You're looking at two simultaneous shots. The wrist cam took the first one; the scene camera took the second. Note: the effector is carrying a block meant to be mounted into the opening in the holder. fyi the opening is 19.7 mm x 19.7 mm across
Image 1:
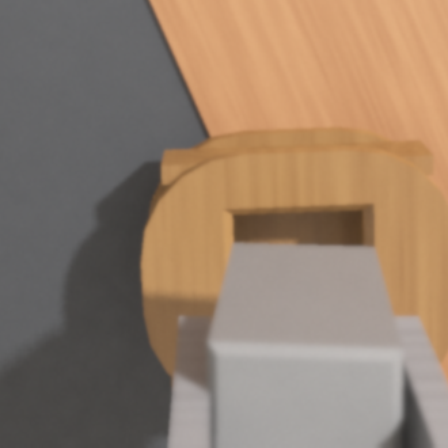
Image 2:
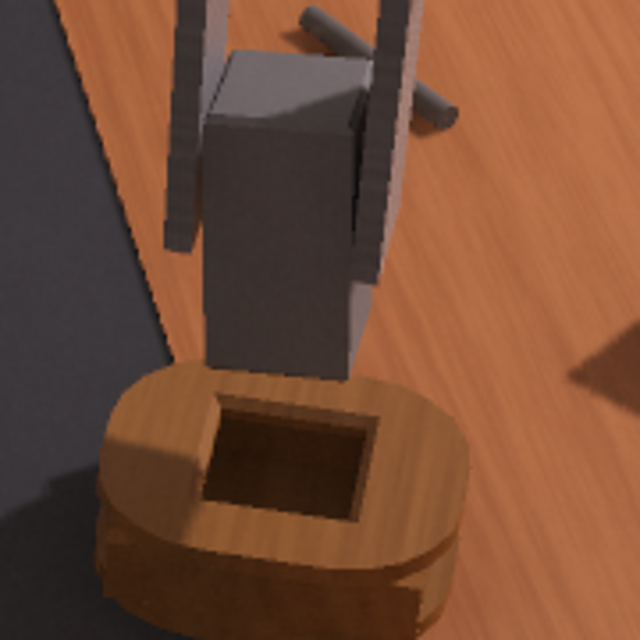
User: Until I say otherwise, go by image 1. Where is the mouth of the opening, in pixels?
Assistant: [300, 278]
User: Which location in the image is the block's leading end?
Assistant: [302, 311]
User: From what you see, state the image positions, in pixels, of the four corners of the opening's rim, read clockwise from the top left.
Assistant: [232, 217], [365, 212], [367, 338], [237, 343]
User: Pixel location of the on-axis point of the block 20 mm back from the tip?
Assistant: [303, 374]
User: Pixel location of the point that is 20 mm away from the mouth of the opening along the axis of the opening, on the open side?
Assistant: [313, 338]
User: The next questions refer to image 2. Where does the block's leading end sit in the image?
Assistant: [288, 340]
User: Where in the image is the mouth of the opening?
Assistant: [284, 456]
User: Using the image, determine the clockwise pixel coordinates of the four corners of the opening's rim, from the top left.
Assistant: [221, 400], [368, 421], [349, 515], [198, 492]
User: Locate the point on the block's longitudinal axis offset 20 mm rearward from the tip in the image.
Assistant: [290, 202]
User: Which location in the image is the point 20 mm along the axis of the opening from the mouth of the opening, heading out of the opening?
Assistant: [296, 333]
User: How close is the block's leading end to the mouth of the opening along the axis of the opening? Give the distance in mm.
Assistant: 17 mm
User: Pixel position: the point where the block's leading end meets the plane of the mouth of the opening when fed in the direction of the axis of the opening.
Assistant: [278, 444]
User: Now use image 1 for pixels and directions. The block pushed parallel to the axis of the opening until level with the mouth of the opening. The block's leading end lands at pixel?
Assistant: [292, 263]
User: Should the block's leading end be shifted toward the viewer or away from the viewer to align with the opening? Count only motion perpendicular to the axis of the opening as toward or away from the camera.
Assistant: away
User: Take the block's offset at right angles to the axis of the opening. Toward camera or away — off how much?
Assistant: 2 mm toward the camera.
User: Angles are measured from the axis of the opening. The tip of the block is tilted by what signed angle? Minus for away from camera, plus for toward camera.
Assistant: -5°
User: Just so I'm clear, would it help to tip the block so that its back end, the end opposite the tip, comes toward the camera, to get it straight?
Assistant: No
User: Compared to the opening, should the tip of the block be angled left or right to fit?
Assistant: Left.
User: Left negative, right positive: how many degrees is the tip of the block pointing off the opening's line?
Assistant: 4°
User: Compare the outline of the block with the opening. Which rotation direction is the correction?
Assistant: Counterclockwise
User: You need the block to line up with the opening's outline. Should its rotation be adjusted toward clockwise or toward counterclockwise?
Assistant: It should be adjusted toward counterclockwise.
